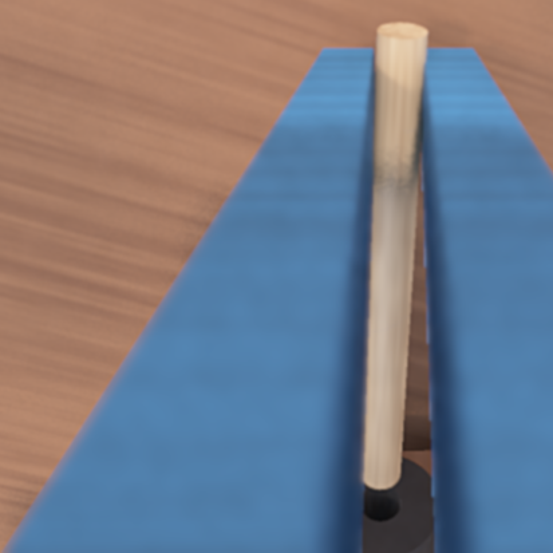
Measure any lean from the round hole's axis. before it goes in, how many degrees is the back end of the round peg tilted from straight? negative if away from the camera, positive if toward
-2°

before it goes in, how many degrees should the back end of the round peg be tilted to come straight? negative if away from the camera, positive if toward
+2°

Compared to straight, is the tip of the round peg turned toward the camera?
Yes

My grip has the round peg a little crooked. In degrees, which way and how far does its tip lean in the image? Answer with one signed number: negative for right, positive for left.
3°

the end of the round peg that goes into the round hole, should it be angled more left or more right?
right
